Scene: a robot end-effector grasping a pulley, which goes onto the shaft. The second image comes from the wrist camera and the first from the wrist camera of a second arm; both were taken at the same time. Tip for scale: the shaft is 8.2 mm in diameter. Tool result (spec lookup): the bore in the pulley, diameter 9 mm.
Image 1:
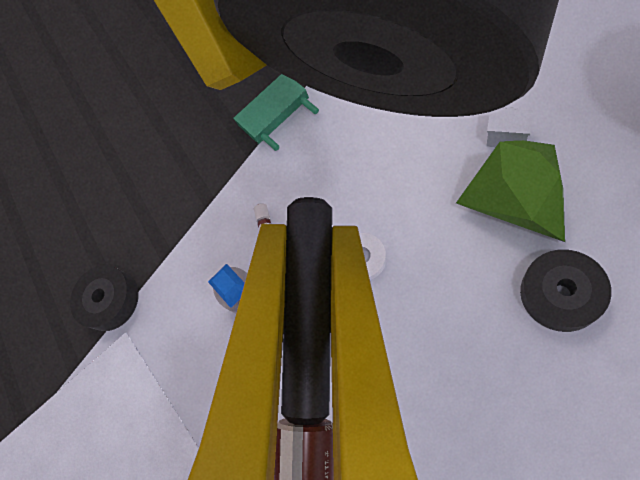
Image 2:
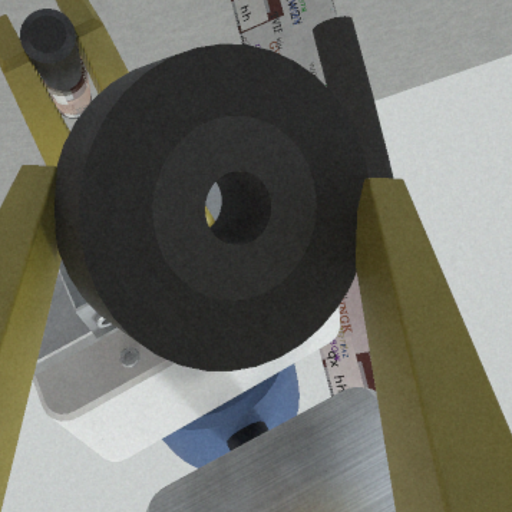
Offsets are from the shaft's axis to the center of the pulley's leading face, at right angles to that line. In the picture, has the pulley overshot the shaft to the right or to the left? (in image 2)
It has overshot to the right.
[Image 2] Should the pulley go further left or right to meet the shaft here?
left
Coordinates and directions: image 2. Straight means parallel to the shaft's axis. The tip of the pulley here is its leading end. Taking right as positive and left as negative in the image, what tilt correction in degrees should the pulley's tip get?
17°
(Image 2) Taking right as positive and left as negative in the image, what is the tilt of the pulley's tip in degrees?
-17°
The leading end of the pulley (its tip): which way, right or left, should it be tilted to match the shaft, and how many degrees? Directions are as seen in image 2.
Right, 17°
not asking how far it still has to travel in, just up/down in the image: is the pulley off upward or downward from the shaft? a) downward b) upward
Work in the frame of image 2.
a
